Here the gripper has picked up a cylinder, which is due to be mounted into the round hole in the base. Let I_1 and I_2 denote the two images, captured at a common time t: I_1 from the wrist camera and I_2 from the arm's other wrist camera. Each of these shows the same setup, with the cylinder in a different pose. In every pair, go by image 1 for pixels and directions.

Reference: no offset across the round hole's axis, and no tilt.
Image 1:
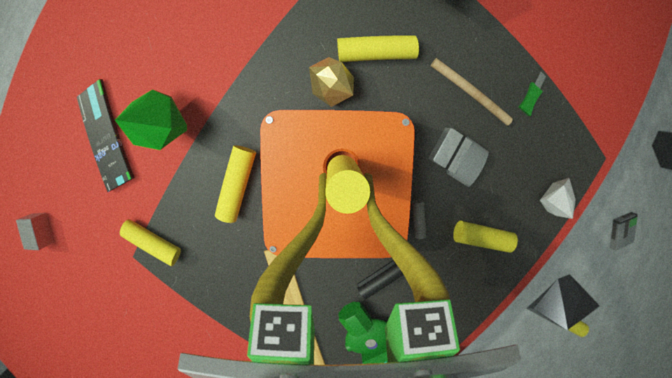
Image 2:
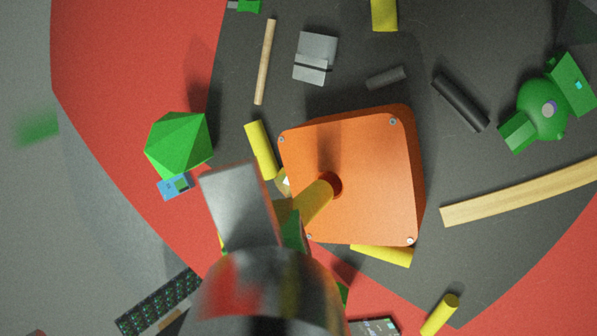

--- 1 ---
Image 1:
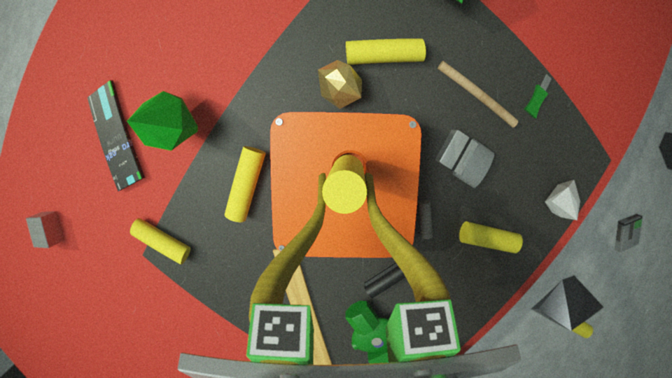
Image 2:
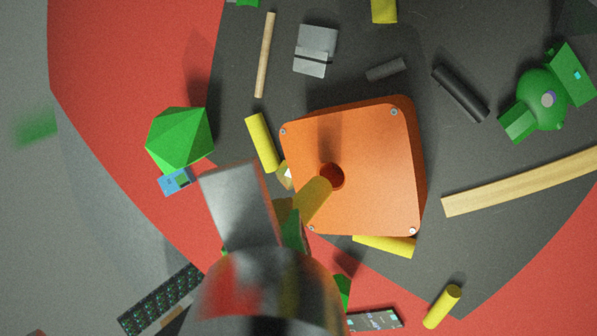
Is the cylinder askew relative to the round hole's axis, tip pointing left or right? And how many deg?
3° right

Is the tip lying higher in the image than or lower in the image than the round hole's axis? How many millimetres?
1 mm higher

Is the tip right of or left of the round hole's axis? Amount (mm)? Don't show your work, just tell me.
2 mm left

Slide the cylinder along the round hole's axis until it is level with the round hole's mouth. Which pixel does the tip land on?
x=347, y=166
